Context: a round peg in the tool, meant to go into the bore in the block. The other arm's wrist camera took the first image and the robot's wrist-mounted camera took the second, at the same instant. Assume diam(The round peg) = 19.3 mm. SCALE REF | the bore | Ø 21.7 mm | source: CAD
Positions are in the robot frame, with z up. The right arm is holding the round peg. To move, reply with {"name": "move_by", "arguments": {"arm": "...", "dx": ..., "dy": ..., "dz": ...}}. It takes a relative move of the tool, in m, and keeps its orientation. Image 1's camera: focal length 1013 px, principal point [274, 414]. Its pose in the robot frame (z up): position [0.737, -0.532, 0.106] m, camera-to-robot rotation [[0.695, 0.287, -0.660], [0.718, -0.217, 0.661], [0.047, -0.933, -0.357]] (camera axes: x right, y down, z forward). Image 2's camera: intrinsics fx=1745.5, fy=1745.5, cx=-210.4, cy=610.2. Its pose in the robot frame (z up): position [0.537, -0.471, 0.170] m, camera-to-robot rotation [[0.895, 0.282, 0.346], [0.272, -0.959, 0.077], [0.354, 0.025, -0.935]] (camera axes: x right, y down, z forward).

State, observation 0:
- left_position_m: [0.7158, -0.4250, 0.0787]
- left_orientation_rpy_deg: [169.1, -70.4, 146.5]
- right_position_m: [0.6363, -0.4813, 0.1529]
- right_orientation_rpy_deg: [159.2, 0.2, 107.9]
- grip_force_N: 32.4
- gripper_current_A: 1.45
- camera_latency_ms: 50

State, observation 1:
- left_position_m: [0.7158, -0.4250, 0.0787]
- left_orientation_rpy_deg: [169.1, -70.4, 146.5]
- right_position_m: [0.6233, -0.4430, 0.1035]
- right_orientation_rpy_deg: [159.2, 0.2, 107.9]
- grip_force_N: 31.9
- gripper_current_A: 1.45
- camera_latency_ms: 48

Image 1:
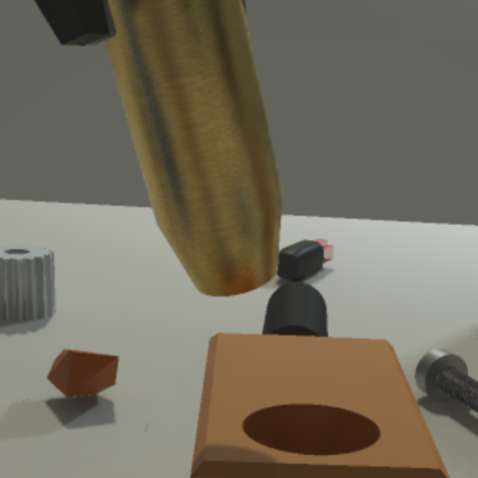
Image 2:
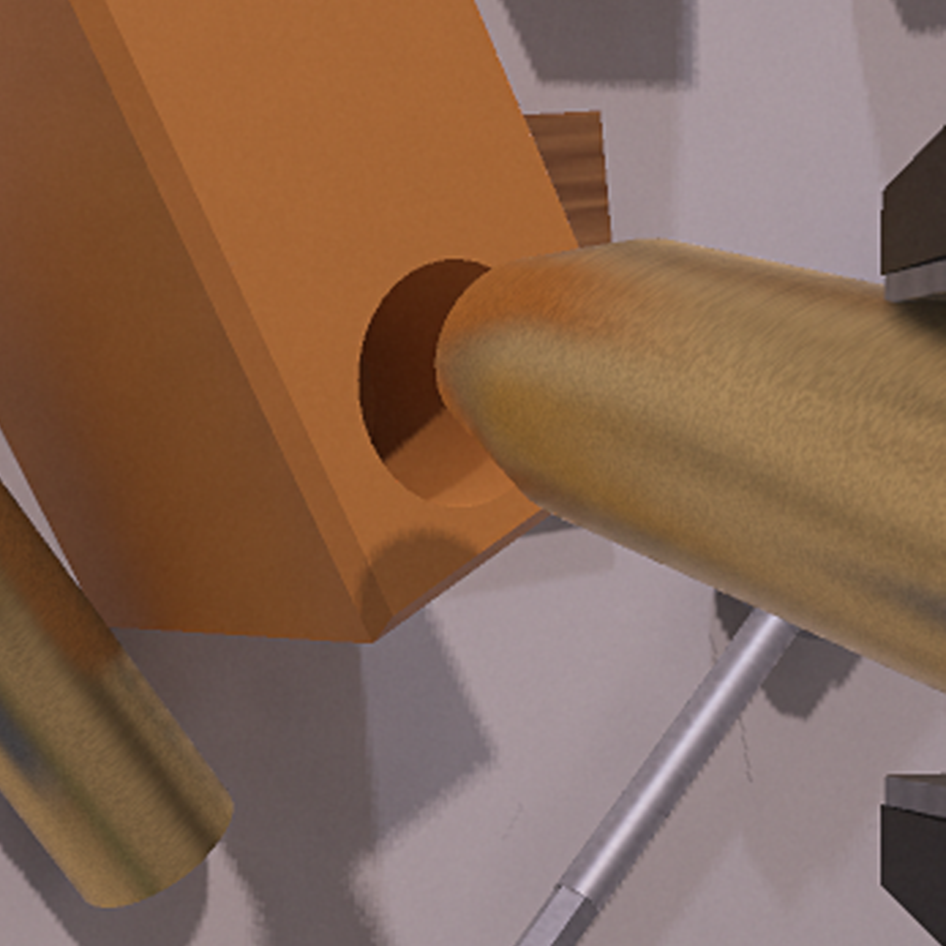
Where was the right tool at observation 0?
[0.6363, -0.4813, 0.1529]
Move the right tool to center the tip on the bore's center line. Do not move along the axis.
{"name": "move_by", "arguments": {"arm": "right", "dx": 0.0138, "dy": 0.0043, "dz": 0.0000}}
